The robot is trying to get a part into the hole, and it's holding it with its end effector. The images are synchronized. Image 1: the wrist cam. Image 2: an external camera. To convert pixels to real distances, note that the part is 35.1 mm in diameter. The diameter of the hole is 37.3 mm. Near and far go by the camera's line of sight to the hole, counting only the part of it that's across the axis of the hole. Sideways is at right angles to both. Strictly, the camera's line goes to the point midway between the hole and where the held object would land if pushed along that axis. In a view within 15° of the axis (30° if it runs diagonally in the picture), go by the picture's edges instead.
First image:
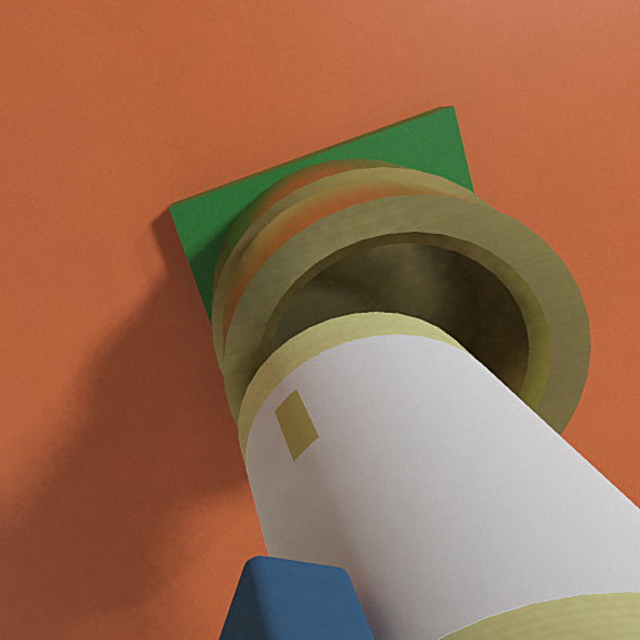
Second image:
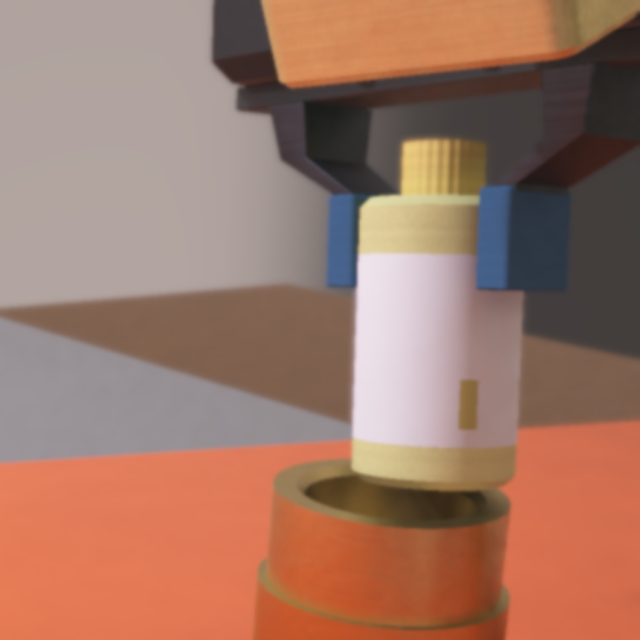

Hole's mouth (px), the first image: [398, 368]
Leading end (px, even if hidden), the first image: [353, 414]
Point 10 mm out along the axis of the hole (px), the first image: [418, 397]
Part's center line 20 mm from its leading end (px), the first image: [407, 505]
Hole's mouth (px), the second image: [390, 490]
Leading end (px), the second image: [432, 480]
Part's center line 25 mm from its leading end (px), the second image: [436, 367]
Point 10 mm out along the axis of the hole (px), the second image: [394, 447]
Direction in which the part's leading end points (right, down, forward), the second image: [-0.02, 1.00, 0.07]
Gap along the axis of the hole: 2.7 mm
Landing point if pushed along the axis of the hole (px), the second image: [431, 492]
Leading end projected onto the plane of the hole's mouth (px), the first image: [350, 406]
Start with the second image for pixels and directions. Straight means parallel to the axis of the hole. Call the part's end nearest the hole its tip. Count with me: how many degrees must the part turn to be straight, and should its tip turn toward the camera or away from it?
9 degrees, away from the camera.
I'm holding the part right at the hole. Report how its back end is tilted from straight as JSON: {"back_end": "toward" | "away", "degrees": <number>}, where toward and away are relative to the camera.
{"back_end": "away", "degrees": 9}
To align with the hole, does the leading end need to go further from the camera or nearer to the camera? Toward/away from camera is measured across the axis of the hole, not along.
Nearer
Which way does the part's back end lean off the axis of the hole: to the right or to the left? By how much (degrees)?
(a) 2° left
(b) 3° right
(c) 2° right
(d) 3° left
d
